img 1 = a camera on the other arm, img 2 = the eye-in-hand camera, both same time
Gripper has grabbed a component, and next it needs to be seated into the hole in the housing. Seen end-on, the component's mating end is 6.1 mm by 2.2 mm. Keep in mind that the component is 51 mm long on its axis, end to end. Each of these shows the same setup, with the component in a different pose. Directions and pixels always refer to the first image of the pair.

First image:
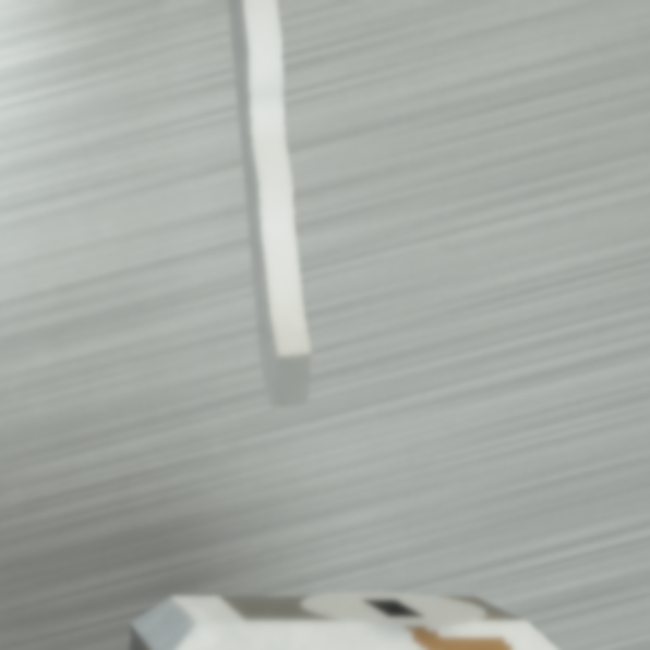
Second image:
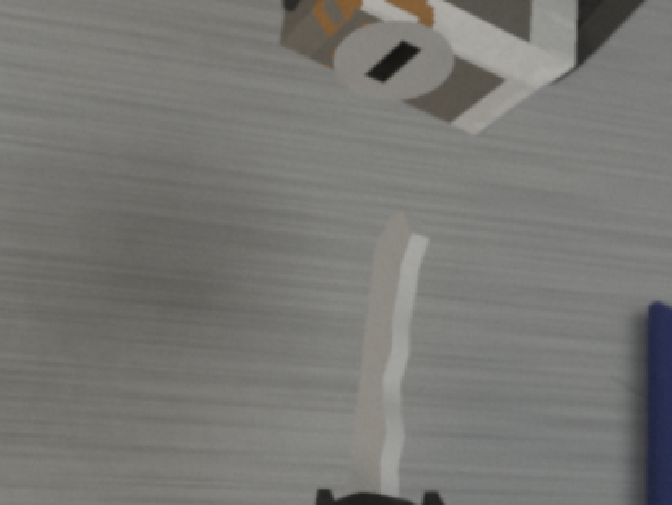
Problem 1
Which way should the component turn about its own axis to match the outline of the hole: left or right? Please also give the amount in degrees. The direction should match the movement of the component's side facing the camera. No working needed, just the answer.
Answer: Right, 2.0°
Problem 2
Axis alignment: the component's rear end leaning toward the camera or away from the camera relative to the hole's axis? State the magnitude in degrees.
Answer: Away, 8.1°
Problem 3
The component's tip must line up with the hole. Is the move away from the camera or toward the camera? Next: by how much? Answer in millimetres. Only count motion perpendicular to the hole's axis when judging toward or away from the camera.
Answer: Toward, 2.9 mm
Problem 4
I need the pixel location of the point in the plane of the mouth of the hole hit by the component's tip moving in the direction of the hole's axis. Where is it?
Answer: (278, 595)
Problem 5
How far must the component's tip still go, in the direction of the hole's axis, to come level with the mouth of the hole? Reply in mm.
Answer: 13.6 mm

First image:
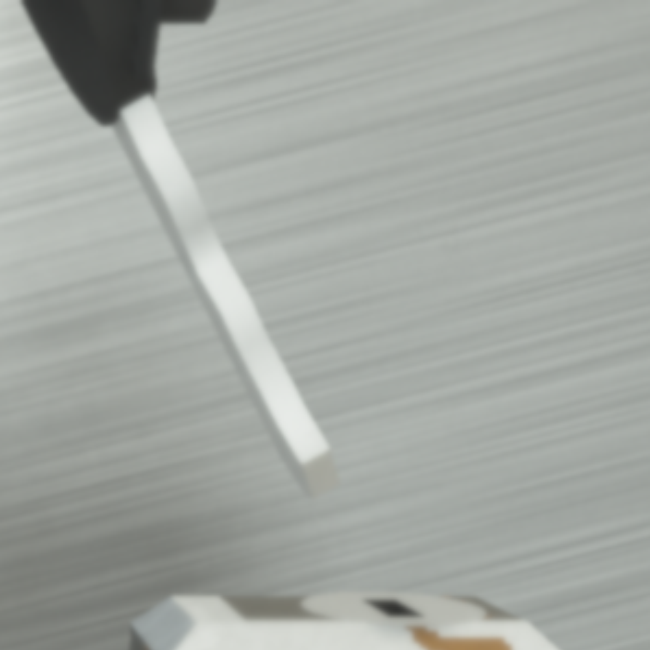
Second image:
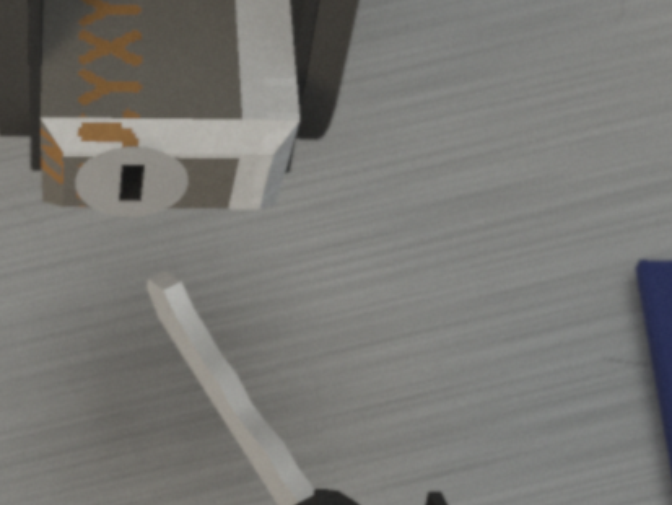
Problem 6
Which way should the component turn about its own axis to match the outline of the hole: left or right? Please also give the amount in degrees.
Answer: Right, 0.1°
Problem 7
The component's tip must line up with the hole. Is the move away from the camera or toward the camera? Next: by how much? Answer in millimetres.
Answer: Toward, 6.4 mm
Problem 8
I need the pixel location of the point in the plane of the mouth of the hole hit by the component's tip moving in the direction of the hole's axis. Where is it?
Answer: (317, 588)
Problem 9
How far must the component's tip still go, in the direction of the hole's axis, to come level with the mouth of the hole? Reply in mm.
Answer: 7.2 mm

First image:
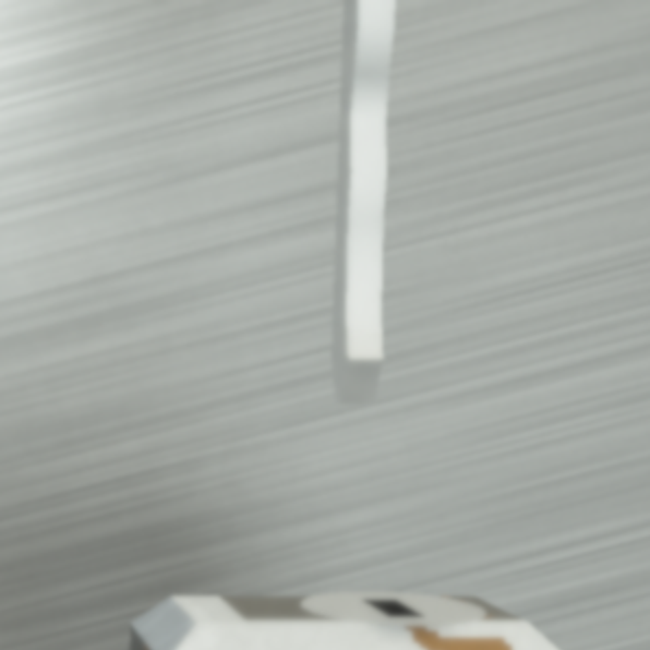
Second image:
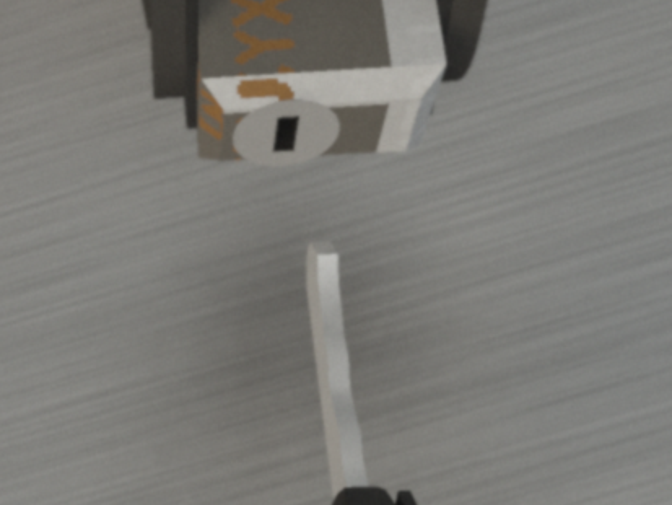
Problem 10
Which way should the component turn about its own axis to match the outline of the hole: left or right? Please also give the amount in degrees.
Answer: Right, 5.3°
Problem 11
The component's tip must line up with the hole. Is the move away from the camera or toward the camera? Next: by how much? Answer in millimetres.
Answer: Toward, 1.3 mm
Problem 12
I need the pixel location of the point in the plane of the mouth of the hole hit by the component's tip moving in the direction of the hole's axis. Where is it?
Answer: (341, 602)
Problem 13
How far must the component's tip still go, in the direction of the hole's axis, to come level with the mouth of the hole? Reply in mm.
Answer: 13.8 mm

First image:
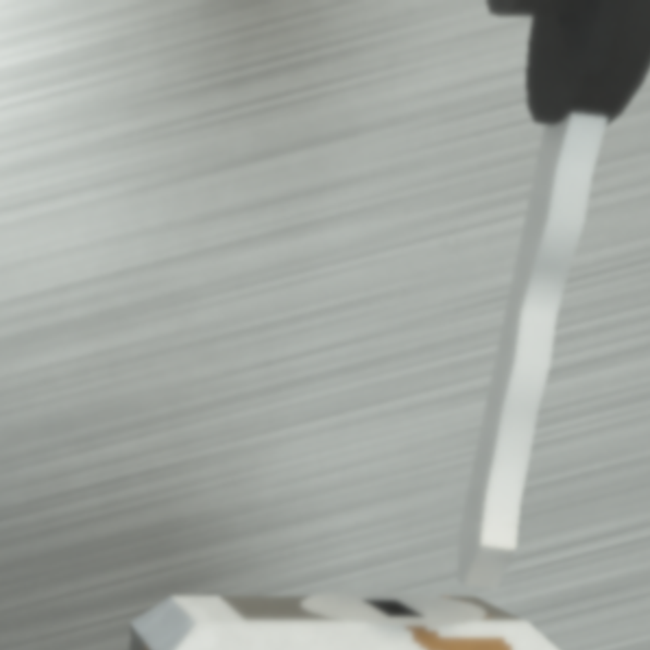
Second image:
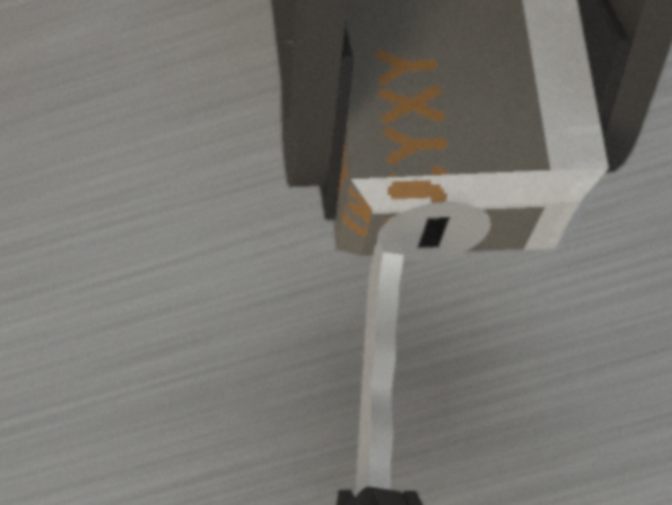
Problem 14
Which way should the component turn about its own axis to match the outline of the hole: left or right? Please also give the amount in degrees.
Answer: Right, 6.5°
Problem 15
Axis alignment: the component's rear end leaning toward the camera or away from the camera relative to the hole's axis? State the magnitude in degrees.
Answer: Away, 2.7°
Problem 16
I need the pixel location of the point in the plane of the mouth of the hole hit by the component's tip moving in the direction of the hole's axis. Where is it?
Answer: (474, 610)
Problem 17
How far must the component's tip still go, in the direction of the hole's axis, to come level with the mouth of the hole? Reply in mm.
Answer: 1.8 mm

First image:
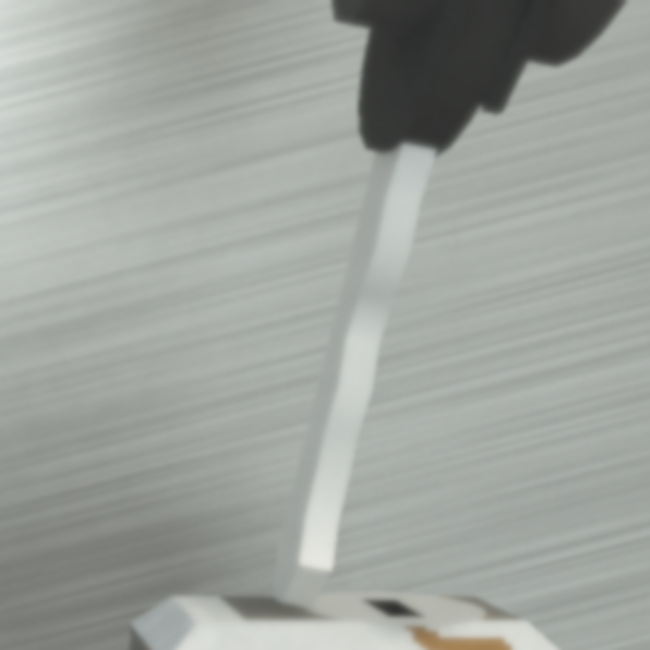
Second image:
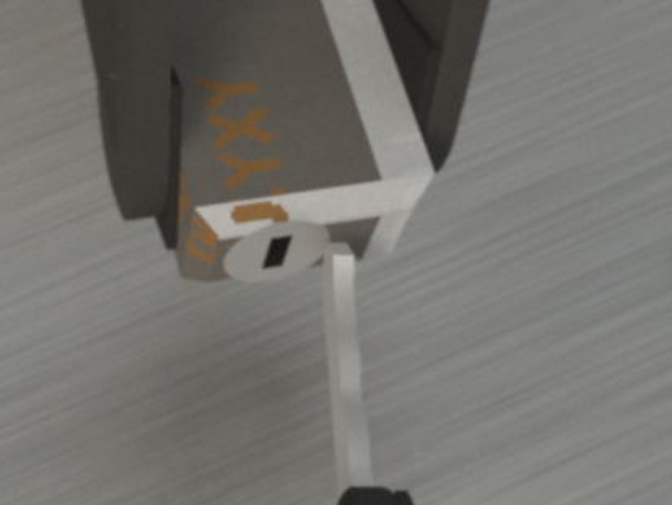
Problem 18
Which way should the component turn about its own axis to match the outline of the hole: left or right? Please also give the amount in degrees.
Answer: 0.0°
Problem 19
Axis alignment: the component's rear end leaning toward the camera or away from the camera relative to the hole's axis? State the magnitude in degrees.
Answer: Away, 3.4°
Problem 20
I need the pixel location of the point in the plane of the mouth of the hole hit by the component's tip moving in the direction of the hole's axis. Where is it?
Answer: (292, 607)
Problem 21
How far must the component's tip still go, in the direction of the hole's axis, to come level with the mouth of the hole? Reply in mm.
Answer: 0.4 mm

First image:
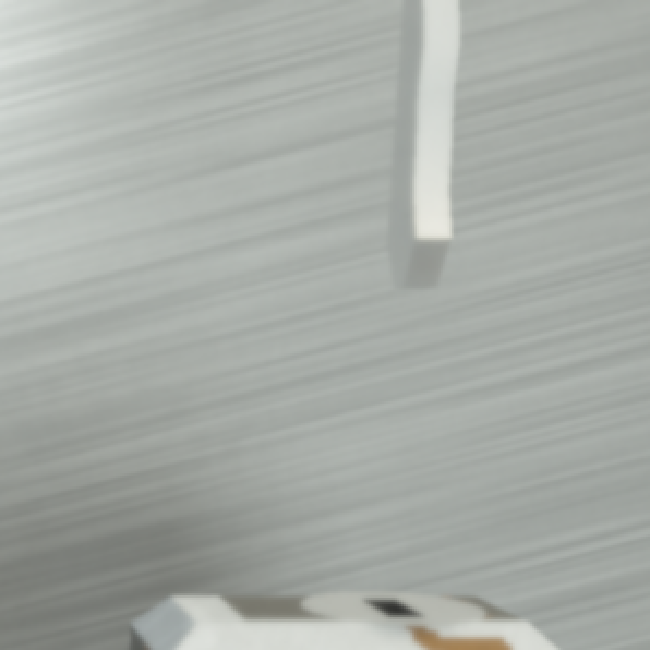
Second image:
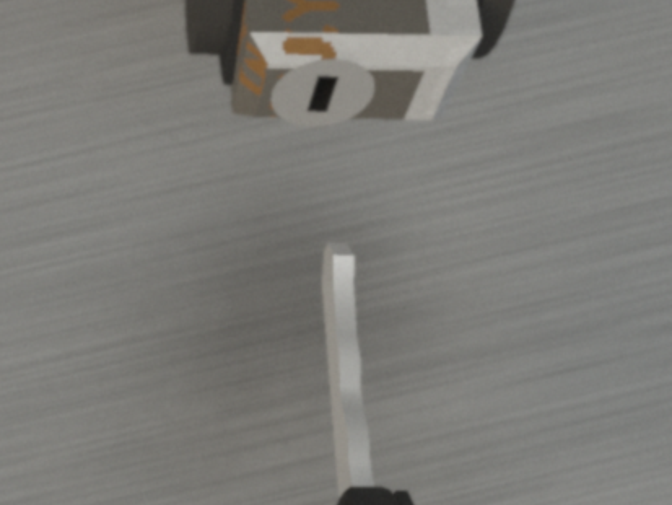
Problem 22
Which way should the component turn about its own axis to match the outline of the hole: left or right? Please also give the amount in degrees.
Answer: 0.0°
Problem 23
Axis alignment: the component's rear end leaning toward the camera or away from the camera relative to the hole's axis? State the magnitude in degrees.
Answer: 0.0°
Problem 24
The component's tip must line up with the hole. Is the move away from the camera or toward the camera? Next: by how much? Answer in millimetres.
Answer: 0.0 mm
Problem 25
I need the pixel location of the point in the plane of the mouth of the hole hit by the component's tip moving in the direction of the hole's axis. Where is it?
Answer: (392, 608)
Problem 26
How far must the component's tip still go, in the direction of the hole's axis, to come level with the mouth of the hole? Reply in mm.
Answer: 21.4 mm
